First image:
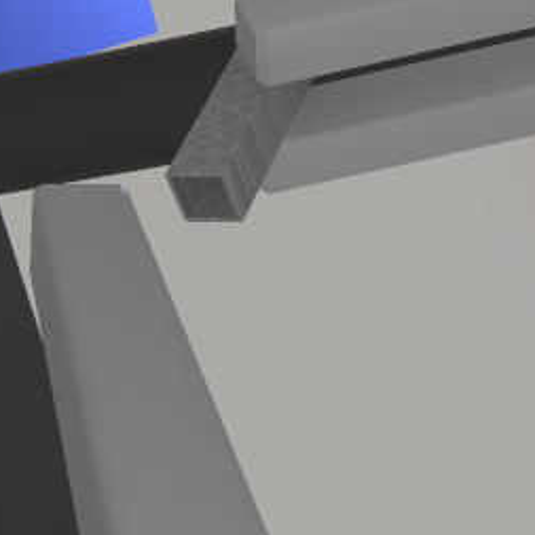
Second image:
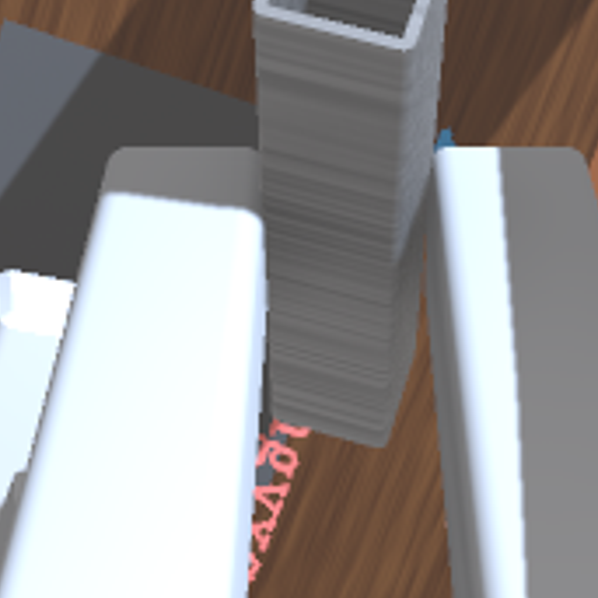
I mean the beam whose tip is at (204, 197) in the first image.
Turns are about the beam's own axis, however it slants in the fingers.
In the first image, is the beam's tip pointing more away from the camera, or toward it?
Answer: Toward
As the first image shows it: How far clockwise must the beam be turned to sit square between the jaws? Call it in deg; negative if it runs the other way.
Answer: 17
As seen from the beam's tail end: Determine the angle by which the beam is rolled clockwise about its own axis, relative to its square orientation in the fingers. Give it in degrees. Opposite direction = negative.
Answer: 17
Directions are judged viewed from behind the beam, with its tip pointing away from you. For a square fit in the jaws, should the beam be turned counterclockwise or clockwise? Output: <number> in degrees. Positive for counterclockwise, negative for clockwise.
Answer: 17
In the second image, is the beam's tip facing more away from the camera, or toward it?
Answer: Away
